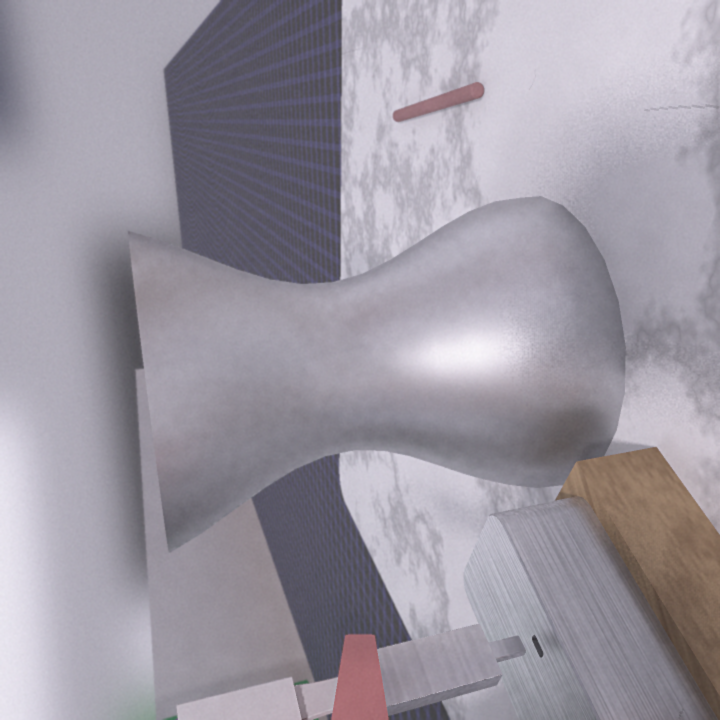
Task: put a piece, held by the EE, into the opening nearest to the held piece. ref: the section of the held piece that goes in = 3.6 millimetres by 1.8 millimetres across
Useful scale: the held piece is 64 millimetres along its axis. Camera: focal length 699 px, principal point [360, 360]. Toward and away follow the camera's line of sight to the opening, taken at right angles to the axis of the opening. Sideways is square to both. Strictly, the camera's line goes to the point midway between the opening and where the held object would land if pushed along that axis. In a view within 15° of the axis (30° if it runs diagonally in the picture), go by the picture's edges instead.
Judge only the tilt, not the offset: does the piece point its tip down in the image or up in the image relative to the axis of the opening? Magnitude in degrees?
0°
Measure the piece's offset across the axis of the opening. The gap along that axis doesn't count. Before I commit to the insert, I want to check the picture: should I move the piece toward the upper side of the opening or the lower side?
Move it toward the lower side in the picture.
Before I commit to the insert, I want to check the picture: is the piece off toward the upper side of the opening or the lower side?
It's off toward the upper side in the picture.
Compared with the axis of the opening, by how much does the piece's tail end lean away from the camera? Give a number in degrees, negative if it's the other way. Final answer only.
0
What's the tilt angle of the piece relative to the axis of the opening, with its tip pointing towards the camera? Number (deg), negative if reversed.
0
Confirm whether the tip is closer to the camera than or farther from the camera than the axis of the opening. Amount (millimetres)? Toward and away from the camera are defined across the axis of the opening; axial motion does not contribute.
0.9 mm farther
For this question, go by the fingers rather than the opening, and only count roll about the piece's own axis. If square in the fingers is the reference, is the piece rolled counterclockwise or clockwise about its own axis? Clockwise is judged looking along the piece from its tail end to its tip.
clockwise
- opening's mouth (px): [537, 646]
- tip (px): [521, 645]
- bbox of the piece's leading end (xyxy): [515, 634, 526, 656]
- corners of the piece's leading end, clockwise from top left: [518, 634], [526, 651], [524, 656], [515, 638]
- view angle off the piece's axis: 66°
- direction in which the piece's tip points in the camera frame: [0.95, -0.12, 0.28]
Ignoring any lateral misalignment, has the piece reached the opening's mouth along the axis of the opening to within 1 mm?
no
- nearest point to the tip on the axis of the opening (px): [524, 649]
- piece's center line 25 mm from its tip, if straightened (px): [398, 677]
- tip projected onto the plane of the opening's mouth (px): [533, 641]
